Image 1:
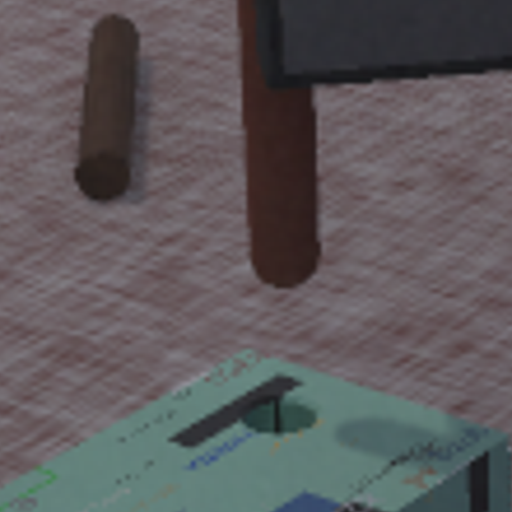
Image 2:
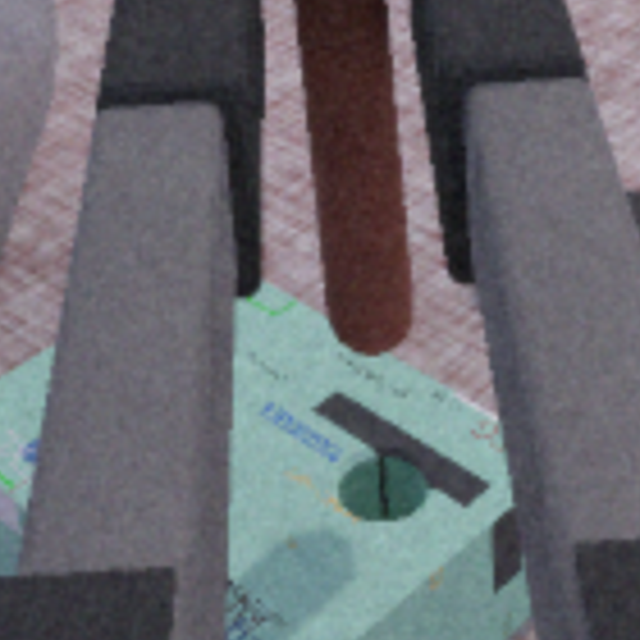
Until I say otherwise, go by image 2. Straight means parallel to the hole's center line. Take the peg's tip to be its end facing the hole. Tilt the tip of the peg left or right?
Left

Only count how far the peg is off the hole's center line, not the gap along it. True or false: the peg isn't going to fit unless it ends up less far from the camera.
False
